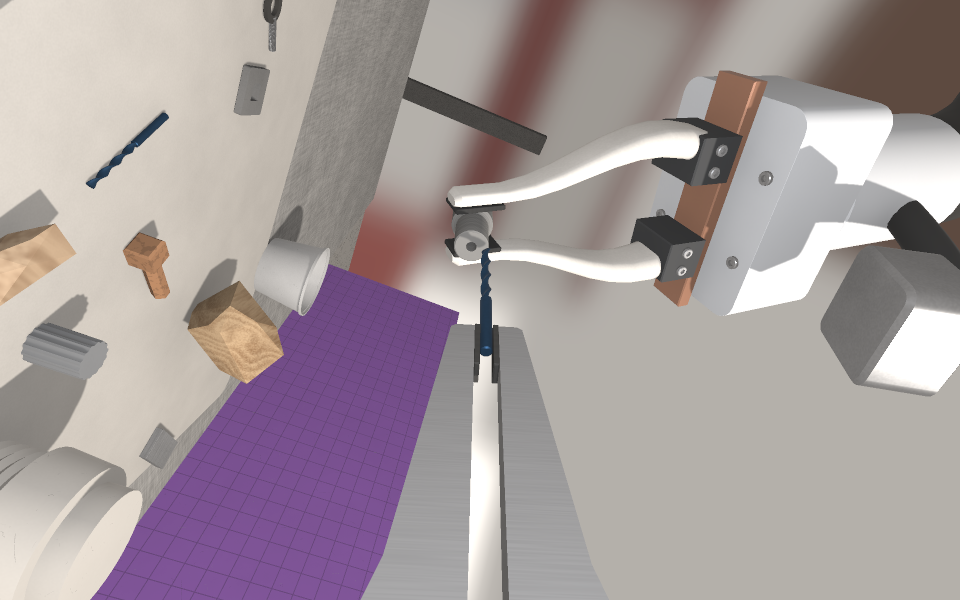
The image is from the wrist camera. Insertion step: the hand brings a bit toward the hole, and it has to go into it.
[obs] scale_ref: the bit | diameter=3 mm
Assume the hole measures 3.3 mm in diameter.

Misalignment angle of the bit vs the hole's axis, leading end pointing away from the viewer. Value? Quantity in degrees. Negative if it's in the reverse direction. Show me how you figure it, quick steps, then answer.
If it were straight, the bit would be seen about 29° from end-on
It's seen about 29° from end-on
Its back end leans 29 - 29 = 0°
Answer: 0
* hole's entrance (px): (471, 246)
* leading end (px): (485, 250)
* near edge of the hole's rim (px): (471, 241)
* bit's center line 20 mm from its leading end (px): (485, 285)
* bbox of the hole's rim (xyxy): [465, 242, 476, 251]
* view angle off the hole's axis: 29°
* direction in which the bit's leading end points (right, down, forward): [0.01, -0.56, 0.83]
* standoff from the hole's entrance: 2.0 mm
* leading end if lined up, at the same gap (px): (471, 249)
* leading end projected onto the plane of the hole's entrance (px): (485, 247)
